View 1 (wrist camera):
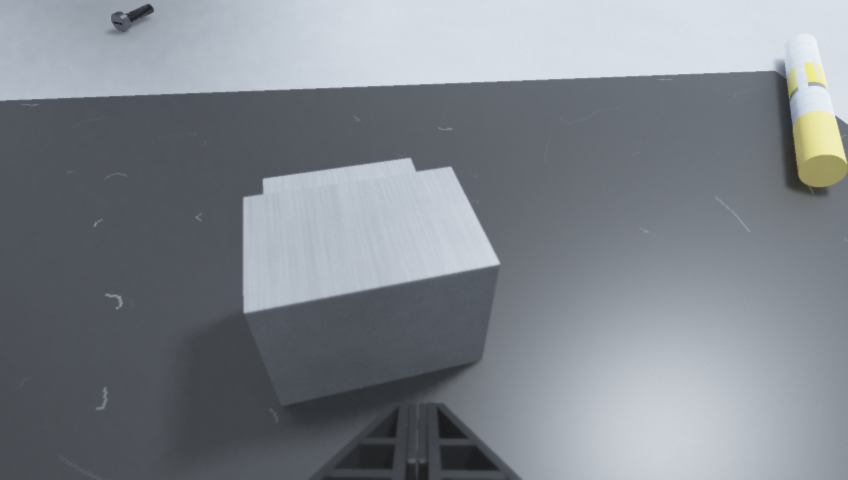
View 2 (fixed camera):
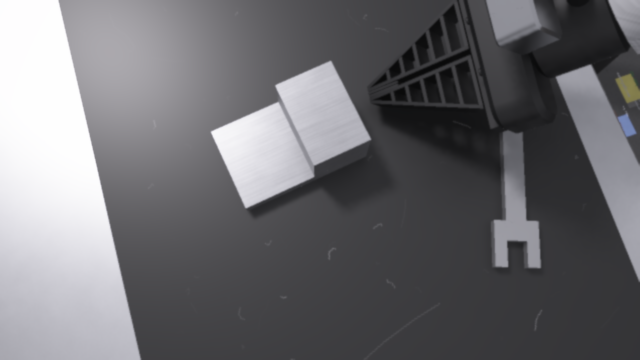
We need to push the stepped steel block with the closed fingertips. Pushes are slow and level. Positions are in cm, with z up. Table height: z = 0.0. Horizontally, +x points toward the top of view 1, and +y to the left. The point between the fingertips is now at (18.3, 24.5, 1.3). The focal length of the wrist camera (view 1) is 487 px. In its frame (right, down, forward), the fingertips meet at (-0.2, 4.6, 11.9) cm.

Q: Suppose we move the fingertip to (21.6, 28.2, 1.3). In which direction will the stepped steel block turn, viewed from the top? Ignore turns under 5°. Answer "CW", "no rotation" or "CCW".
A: CW

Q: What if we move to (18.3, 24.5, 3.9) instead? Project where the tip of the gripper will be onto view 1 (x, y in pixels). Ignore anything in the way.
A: (418, 375)

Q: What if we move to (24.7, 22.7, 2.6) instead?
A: (475, 217)

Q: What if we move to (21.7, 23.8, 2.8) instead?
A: (444, 286)
